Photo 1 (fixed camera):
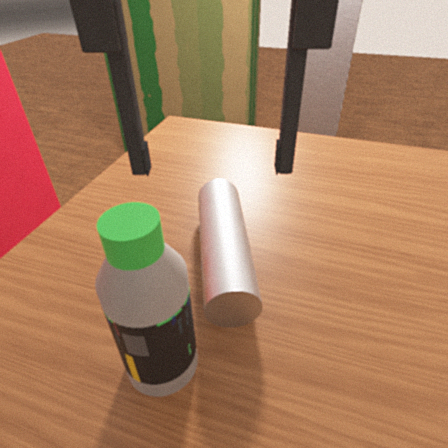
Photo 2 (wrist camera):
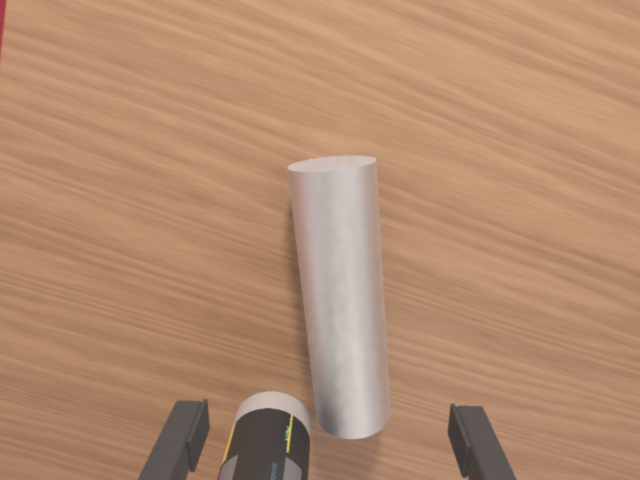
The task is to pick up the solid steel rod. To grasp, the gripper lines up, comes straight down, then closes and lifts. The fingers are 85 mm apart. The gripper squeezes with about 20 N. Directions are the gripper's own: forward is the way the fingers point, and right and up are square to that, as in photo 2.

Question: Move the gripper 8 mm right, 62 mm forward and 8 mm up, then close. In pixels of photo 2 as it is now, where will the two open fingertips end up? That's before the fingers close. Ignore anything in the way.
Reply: (256, 312) and (435, 315)

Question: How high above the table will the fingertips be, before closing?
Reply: 33 mm

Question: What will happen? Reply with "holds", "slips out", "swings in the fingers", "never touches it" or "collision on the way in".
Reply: slips out

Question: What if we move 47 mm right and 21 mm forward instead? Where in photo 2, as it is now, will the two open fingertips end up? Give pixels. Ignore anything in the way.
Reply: (339, 380) and (556, 384)

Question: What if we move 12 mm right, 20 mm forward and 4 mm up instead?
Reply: (250, 372) and (467, 375)

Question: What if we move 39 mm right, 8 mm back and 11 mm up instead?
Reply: (316, 403) and (577, 408)

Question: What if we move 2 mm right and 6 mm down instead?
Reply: (215, 426) and (452, 431)
